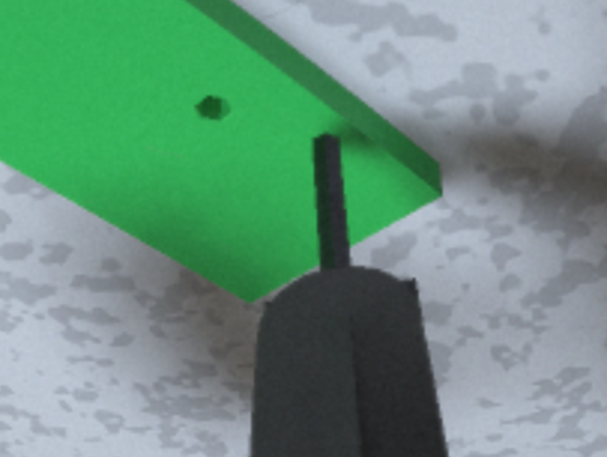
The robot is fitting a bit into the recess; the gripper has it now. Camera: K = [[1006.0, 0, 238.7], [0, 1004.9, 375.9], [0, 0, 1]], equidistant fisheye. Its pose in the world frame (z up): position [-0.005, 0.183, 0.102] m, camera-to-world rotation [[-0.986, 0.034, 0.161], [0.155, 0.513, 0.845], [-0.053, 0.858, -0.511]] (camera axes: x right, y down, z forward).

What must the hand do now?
Swing the bit's back end 2° left and 9° away from the camera, pivoting on its tip. Turn it 10° counterclockwise, as seen from its back end. Move the bit 16.9 mm left and 2.9 mm towards the camera. Then push it straight in.
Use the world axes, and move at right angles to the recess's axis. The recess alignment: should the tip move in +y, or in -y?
-y
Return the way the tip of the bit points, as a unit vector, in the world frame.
[0.06, 0.15, -0.99]
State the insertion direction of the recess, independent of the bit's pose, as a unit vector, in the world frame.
[0.00, 0.00, -1.00]
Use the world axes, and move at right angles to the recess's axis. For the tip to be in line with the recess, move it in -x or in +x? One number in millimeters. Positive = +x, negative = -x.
+16.2
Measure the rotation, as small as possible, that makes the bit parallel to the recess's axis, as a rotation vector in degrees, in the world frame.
[-9, 4, 0]
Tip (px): (325, 143)
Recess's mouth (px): (214, 109)
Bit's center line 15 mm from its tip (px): (331, 208)
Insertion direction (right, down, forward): [0.05, -0.86, 0.51]
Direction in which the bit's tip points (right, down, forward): [0.01, -0.77, 0.64]
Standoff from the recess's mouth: 3.1 mm
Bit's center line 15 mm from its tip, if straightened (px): (325, 220)
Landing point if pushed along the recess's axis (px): (325, 129)
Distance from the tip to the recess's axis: 17.1 mm
